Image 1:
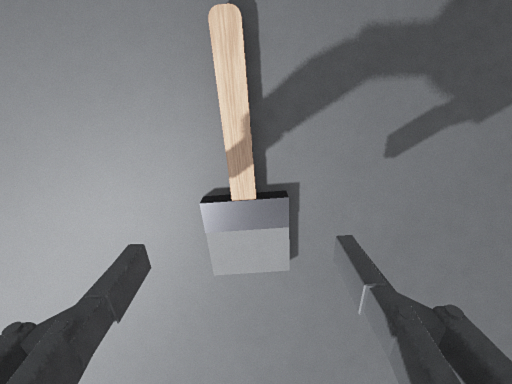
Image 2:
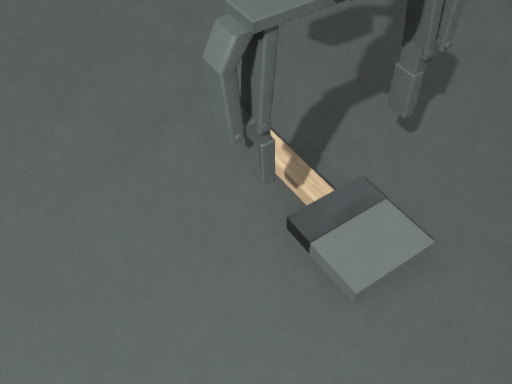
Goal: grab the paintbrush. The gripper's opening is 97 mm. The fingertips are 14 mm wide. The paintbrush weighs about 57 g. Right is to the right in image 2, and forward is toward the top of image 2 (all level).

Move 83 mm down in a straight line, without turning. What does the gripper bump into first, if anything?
The table
